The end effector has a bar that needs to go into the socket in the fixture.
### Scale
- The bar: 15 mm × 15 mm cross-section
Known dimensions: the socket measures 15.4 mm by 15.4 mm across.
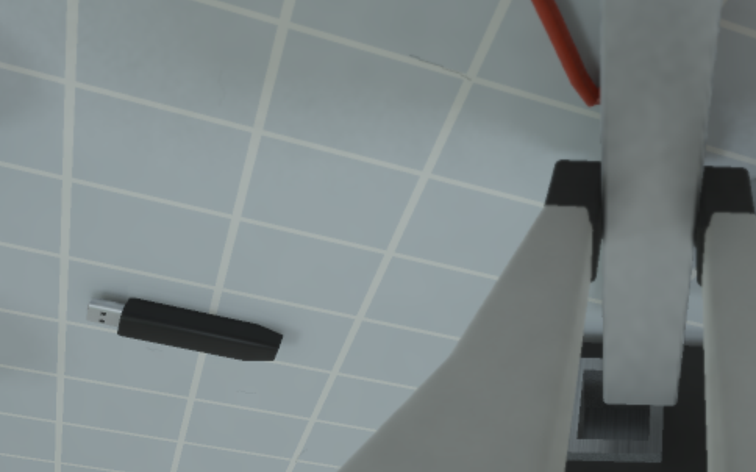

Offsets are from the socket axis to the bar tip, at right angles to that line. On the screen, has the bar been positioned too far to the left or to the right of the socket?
It has been positioned too far to the right.

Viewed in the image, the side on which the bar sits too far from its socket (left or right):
Right
